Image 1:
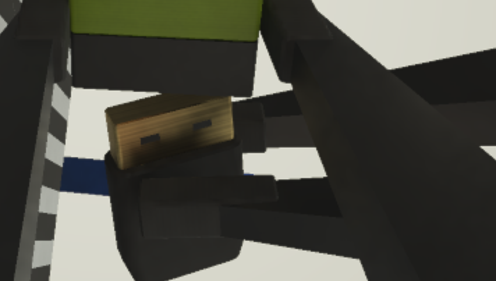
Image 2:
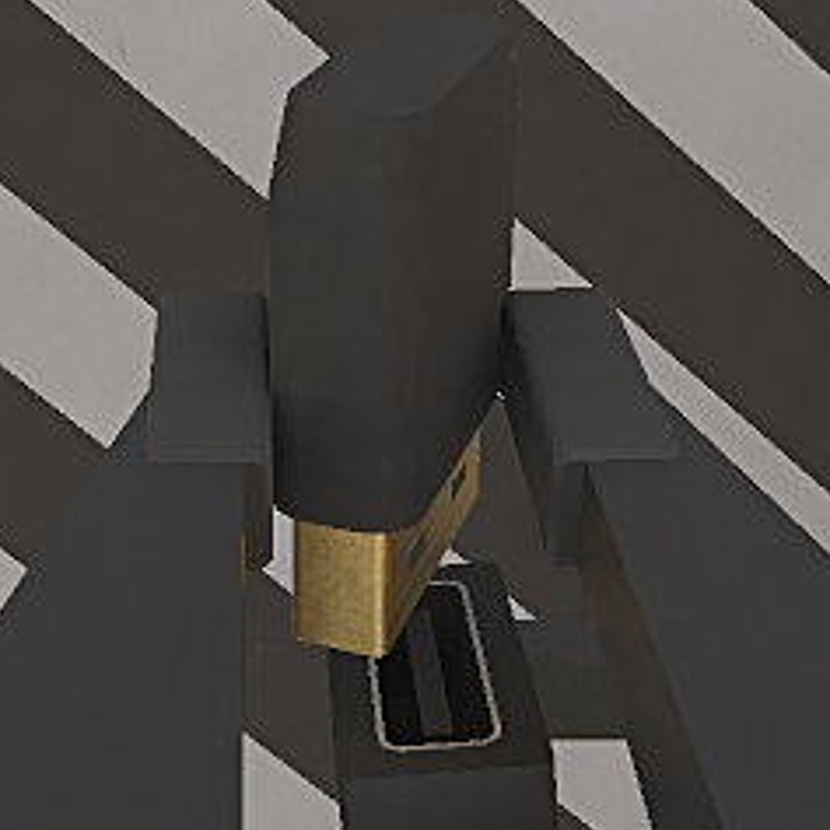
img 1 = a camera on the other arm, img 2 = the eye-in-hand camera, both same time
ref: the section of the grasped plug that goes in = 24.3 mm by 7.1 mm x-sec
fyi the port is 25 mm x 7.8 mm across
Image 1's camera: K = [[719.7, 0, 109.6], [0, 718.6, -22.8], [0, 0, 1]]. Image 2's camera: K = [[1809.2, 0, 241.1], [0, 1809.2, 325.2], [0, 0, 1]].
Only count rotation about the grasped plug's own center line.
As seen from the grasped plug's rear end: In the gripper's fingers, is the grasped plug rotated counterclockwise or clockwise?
clockwise
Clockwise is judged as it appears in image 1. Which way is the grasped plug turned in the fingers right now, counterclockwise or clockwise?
counterclockwise
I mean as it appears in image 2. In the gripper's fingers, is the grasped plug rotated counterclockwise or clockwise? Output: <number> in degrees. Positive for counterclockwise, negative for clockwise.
-22
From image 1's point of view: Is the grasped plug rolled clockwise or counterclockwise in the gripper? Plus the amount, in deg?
22° counterclockwise
